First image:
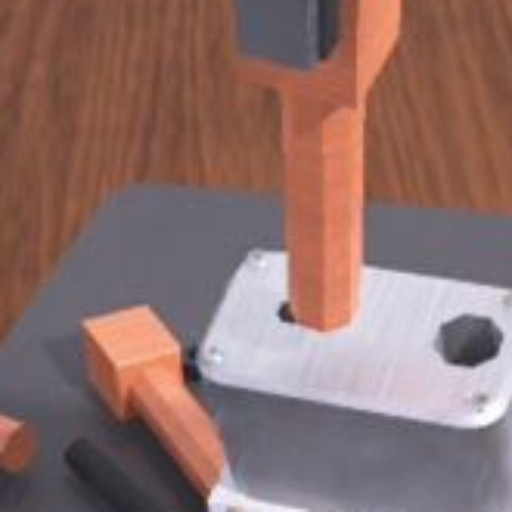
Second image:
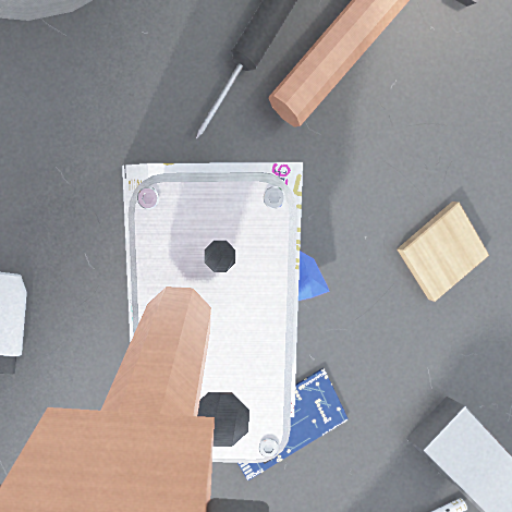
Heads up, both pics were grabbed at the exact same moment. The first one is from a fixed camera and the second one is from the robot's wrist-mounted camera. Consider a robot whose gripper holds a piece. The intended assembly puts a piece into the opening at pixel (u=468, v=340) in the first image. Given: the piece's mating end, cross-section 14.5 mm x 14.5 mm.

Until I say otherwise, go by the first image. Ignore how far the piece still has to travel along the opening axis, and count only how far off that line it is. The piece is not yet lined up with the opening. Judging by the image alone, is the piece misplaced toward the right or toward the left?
Toward the left

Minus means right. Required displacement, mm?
-30.1 mm

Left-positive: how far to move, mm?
-30.1 mm

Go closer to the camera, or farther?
Closer.

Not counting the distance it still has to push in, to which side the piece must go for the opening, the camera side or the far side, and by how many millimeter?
To the camera side, 4.4 mm.

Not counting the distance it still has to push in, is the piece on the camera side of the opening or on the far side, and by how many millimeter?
On the far side, 4.4 mm.

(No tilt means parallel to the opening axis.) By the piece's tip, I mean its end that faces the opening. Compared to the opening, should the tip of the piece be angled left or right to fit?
Right.
